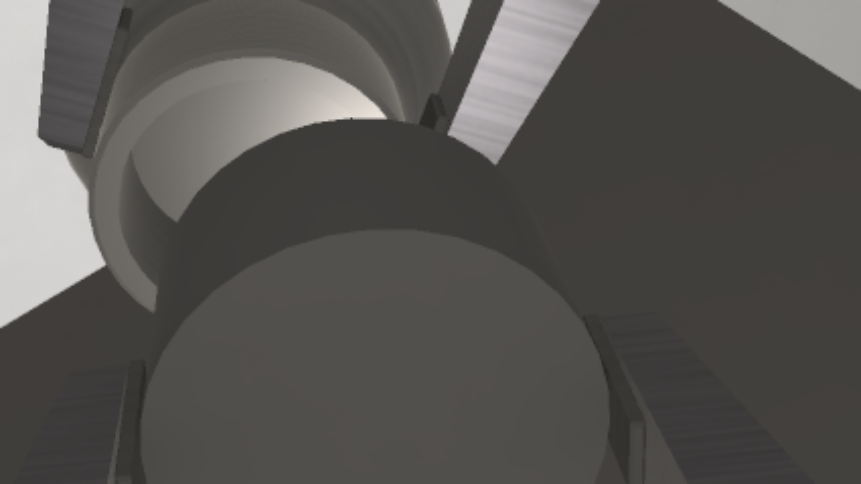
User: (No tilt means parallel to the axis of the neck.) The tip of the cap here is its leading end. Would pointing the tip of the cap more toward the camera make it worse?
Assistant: No
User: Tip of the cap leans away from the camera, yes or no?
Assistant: Yes
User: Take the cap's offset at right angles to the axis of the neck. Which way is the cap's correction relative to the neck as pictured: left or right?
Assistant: Left
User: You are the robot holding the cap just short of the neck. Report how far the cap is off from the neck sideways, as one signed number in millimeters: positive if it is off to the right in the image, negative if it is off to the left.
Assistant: +10.8 mm
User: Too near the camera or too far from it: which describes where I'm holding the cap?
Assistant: Too far from it.
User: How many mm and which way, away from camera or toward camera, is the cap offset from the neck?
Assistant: 6.5 mm away from the camera.
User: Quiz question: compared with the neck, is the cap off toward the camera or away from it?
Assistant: Away from it
